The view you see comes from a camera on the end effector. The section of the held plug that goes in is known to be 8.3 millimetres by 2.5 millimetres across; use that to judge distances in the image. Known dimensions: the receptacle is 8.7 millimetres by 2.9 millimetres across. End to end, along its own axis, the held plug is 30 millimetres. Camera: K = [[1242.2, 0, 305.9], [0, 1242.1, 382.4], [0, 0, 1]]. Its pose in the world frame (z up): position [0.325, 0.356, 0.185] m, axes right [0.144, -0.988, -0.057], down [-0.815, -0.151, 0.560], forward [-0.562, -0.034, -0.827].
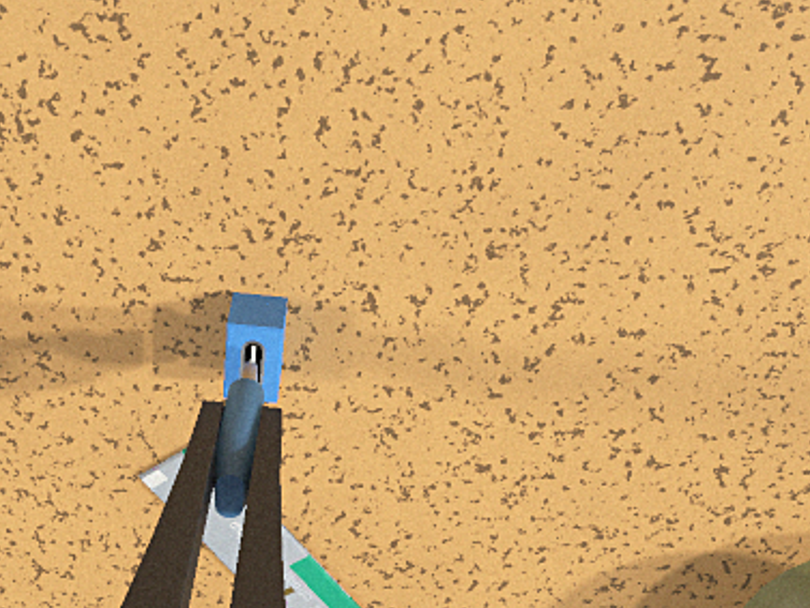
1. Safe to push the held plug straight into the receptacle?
Yes. It's lined up and straight, so guide it straight in.

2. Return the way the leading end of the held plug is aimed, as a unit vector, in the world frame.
[0.00, 0.00, -1.00]

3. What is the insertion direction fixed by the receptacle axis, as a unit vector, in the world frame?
[0.00, 0.00, -1.00]

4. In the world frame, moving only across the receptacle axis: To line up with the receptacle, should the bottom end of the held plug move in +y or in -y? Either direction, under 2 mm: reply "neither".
neither

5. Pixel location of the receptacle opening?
(252, 365)

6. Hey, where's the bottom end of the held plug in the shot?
(249, 381)

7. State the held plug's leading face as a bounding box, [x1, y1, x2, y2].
[241, 360, 258, 402]

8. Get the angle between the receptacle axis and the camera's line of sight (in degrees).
34

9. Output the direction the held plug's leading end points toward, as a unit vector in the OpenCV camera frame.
[0.06, -0.56, 0.83]

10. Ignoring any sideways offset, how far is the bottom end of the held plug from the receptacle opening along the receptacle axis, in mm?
5 mm

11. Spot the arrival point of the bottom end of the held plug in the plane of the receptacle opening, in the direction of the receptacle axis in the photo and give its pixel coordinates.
(252, 366)
